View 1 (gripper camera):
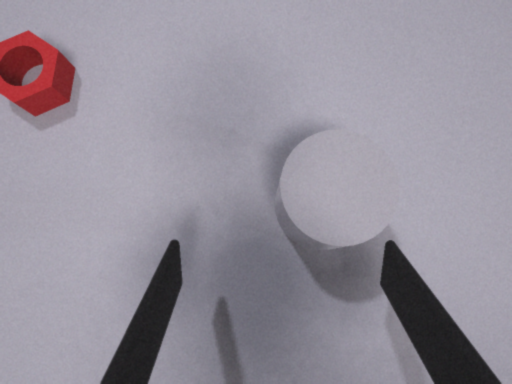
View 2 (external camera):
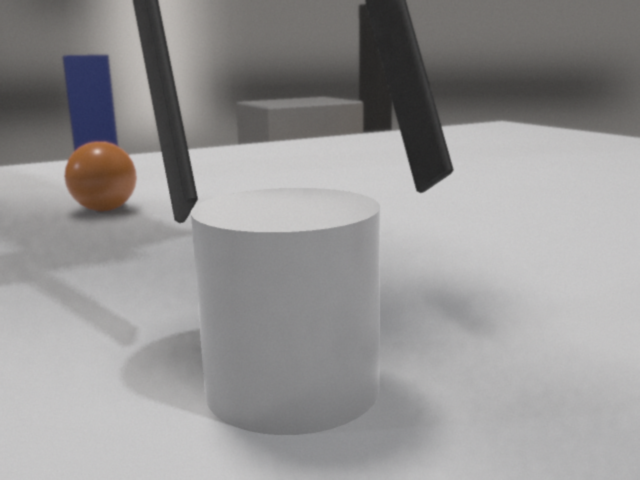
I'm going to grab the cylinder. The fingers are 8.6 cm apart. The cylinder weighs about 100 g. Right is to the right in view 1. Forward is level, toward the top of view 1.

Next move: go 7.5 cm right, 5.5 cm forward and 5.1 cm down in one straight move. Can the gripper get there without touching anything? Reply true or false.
false
